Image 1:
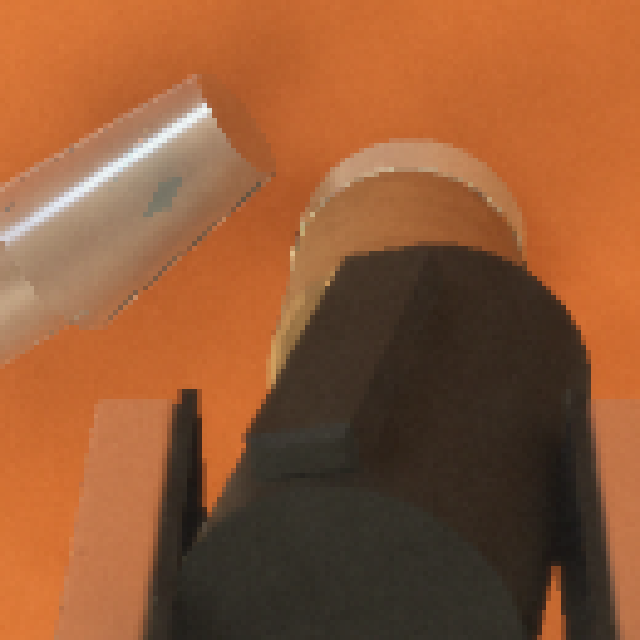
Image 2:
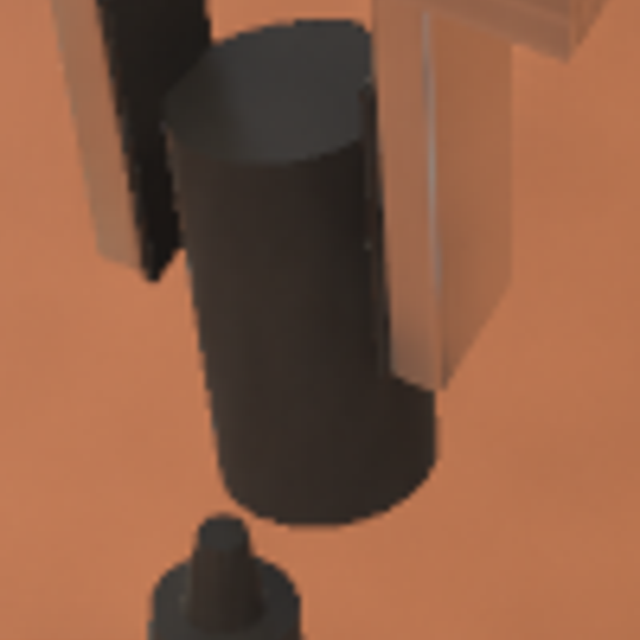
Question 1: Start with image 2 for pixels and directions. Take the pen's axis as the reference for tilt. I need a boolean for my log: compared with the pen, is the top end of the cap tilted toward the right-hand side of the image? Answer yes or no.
no
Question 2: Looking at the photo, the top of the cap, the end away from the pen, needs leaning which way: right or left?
right
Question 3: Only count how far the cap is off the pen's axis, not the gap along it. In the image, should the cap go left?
Yes
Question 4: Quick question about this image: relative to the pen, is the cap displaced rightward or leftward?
It's displaced rightward.
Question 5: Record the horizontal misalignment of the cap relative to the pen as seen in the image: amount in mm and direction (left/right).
8.4 mm right
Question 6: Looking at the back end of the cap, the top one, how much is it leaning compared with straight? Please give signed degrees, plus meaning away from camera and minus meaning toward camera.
+3.3°
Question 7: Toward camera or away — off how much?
6.2 mm away from the camera.
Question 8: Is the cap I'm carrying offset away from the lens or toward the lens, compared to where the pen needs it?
It's offset away from the lens.
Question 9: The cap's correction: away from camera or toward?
Toward the camera.
